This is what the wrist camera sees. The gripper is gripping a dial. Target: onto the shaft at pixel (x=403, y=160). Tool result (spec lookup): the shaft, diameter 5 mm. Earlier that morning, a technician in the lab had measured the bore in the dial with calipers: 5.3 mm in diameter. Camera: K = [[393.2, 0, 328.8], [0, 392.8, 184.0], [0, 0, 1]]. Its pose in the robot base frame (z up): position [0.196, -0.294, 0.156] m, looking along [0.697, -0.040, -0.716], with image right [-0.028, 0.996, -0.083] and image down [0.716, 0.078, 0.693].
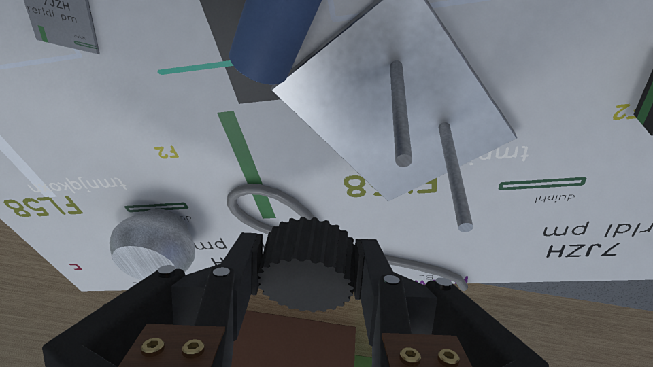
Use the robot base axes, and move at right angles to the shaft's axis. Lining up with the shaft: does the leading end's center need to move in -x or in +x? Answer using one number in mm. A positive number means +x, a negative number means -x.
-46
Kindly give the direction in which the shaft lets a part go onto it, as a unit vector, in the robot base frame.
[0.00, 0.00, -1.00]
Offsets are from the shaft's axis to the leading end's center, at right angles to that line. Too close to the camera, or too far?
Too far.
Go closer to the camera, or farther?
Closer.
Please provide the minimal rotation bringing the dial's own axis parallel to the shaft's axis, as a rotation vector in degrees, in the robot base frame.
[-1, 0, 0]
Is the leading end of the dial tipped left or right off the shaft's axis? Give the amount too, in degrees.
right, 1°
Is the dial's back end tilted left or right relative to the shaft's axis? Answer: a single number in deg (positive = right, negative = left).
-1
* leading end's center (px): (311, 246)
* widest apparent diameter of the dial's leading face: 83 px
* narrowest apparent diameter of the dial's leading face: 50 px
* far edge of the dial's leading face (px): (312, 269)
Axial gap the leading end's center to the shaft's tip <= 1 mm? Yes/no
yes
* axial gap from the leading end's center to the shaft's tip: 0 mm
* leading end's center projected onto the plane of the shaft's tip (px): (311, 245)
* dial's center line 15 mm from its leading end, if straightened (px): (306, 280)
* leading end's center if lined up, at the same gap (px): (403, 161)
